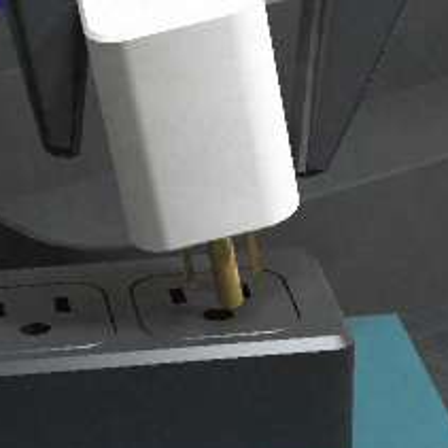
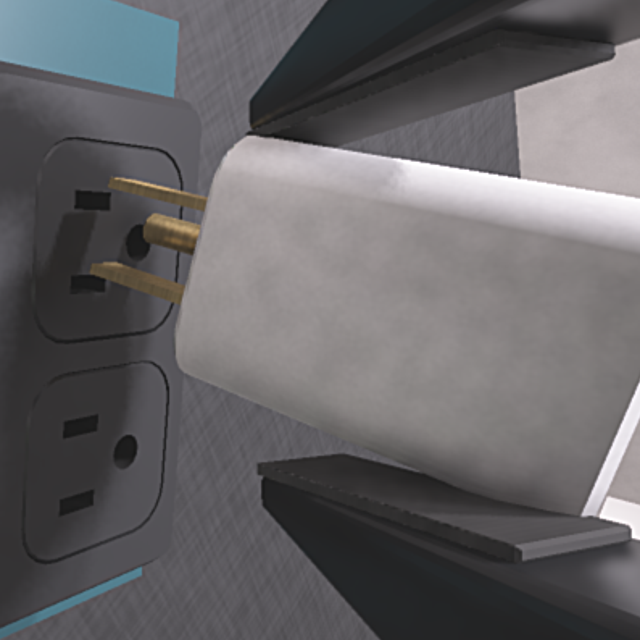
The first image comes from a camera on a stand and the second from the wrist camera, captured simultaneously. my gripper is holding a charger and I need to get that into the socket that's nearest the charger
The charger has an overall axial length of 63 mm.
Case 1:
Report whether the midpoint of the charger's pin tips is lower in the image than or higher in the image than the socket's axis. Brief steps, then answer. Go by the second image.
Leading end at x=129, y=226, socket at x=113, y=242
Gap along the axis ≈ 3.0 mm
Pushed straight in, it lands at x=115, y=225
Its miss has a component of 17.0 px toward the top of the picture
Scale that way ≈ 6.4 px/mm
Offset = 17.0 / 6.4 = 2.7 mm
Answer: Higher

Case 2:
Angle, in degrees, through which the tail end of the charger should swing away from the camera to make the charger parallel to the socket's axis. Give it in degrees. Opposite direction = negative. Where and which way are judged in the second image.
-9

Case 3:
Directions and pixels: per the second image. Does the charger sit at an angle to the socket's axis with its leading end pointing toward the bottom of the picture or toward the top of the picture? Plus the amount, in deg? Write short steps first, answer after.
Leading end at x=129, y=226
50 mm back along its center line: x=499, y=332
If it were straight, that would be at x=502, y=248
The difference has a component of 86.9 px toward the bottom of the picture
At about 9.57 px/mm, that's 86.9 / 9.57 = 9.1 mm
Its tail end leans asin(9.1 / 50) = 10° that way, so its leading end points toward the top of the picture
Answer: 10 degrees up
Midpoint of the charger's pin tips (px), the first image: x=227, y=287
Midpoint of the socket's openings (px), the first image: x=213, y=303
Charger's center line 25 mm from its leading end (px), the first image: x=204, y=175
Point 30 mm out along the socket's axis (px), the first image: x=212, y=153
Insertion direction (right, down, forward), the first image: [0.06, 0.84, 0.53]
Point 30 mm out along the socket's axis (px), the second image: x=288, y=257
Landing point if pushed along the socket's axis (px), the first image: x=227, y=302

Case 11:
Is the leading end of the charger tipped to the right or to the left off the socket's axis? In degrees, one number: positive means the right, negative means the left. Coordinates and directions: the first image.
9

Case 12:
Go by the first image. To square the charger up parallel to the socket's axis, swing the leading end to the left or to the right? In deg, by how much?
9 degrees left
